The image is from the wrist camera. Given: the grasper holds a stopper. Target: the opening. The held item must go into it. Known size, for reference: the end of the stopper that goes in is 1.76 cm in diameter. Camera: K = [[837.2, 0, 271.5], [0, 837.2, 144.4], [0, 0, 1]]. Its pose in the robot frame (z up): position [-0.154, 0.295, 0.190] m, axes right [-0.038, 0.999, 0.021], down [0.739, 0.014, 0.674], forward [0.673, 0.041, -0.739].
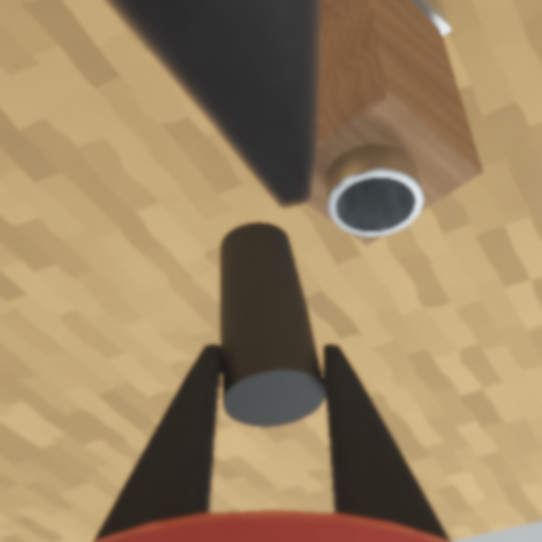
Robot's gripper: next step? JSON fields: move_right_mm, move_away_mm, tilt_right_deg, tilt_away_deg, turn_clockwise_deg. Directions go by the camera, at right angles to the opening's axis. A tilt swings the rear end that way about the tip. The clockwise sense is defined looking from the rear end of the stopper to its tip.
{"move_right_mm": 26.6, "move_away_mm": 3.1, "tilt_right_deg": -5, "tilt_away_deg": 0, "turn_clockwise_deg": 0}
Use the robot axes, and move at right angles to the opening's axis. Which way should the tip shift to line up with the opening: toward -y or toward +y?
+y
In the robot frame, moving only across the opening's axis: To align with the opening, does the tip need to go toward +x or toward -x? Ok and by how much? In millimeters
-x, 0.4 mm
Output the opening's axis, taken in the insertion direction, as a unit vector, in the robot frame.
[0.00, 0.00, -1.00]
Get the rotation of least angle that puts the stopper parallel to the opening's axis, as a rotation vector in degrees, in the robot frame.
[5, 0, 0]
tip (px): [255, 246]
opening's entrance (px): [375, 205]
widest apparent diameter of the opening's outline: 82 px
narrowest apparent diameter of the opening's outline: 55 px
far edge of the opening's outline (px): [376, 232]
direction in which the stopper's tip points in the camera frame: [-0.11, -0.67, 0.74]
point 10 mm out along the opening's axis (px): [381, 239]
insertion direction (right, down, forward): [-0.02, -0.67, 0.74]
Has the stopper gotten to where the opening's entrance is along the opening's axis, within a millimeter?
no
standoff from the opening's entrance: 11.8 mm
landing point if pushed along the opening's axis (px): [254, 205]
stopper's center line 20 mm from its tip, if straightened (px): [255, 325]
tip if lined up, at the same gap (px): [382, 245]
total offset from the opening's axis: 26.8 mm
